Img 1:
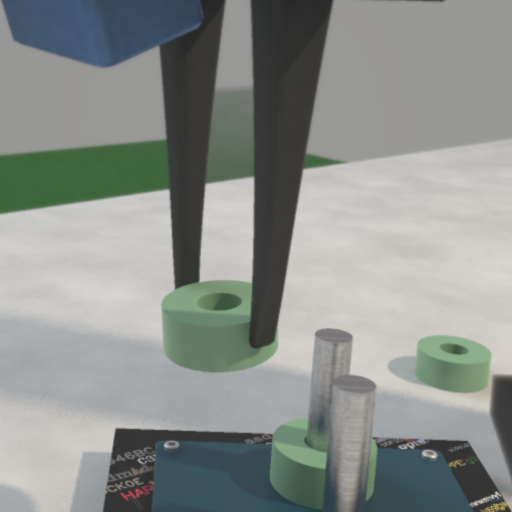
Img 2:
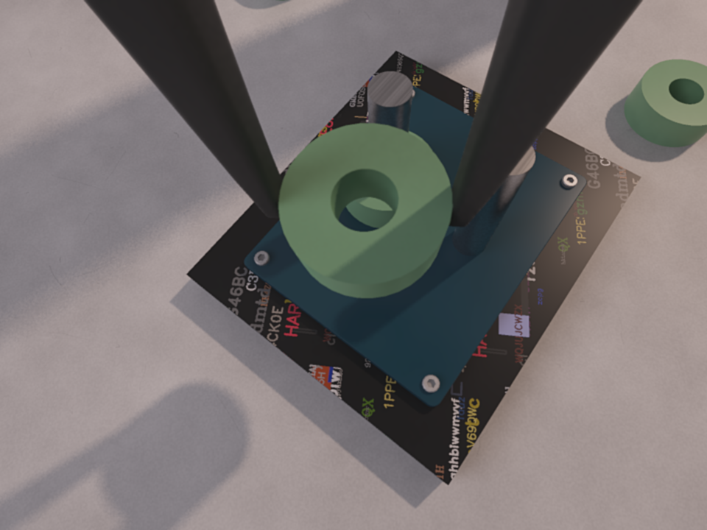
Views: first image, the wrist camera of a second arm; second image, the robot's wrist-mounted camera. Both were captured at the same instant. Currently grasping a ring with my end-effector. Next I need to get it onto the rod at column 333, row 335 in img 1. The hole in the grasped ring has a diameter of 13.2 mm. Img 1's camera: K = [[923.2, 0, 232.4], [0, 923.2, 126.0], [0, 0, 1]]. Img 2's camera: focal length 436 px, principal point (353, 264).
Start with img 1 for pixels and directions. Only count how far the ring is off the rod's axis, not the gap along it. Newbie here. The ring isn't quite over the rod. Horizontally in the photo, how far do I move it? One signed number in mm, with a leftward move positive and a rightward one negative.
-34.0 mm

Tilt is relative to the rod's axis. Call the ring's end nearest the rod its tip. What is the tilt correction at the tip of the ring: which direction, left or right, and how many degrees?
Left, 5°

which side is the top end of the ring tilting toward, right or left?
left

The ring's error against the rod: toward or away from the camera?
Toward

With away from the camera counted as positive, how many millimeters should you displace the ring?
24.9 mm

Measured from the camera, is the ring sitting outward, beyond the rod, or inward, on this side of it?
Inward

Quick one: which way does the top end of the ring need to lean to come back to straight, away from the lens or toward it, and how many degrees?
Away from the lens, 4°

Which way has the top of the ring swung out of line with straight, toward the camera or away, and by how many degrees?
Toward the camera, 4°
